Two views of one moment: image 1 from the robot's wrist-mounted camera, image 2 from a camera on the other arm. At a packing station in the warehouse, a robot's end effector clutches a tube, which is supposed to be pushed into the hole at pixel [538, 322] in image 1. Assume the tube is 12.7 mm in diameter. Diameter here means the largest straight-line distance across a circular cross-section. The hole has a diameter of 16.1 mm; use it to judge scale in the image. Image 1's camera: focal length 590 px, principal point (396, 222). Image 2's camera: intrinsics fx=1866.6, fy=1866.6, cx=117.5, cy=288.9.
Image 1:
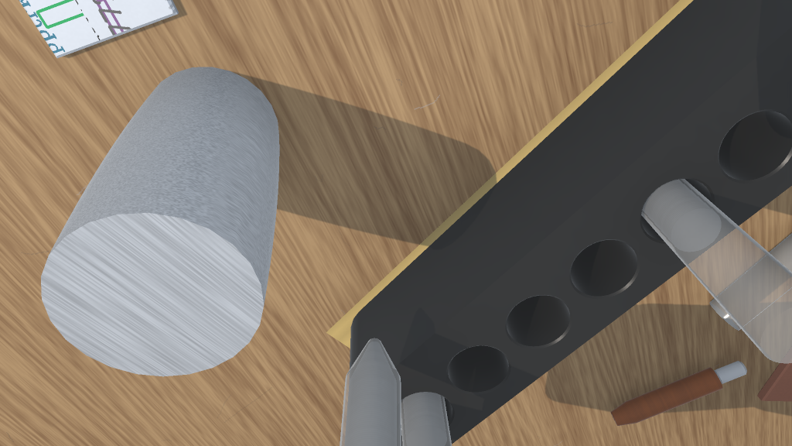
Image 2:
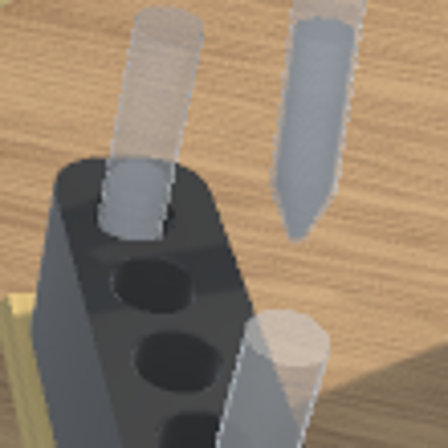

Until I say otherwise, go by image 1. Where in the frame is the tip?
(374, 342)
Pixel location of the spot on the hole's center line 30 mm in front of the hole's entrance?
(576, 413)
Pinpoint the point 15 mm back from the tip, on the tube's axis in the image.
(372, 393)
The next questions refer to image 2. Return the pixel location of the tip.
(295, 239)
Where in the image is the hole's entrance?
(177, 359)
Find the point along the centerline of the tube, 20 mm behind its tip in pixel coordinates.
(308, 147)
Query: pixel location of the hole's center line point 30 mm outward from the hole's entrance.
(208, 228)
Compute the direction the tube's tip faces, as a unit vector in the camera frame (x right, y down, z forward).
[-0.07, 0.84, 0.55]
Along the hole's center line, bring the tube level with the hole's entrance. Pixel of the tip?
(291, 254)
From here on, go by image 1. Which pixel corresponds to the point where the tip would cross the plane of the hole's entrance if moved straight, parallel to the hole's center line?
(374, 332)
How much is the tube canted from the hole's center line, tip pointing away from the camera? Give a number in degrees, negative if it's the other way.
-7
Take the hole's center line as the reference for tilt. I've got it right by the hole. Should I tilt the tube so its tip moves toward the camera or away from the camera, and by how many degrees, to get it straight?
Tip away from the camera, 7°
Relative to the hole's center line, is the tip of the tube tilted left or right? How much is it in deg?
4° right
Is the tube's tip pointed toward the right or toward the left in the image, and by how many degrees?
Toward the right, 4°
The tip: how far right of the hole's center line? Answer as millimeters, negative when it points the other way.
-40.8
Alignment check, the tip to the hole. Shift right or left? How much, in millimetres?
40.8 mm right
